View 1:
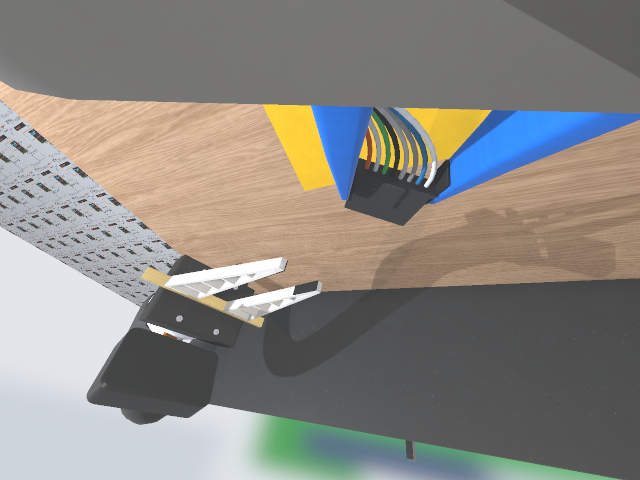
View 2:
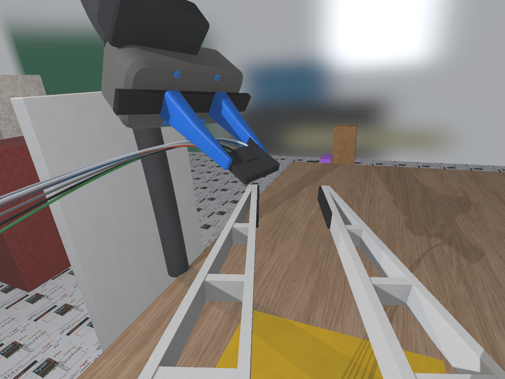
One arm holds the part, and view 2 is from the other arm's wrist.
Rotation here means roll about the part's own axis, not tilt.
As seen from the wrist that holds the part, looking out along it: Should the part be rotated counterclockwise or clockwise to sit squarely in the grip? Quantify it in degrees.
14 degrees counterclockwise
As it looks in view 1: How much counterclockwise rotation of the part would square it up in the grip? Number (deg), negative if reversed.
14
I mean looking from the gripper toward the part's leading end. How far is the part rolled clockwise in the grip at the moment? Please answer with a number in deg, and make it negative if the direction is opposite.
14
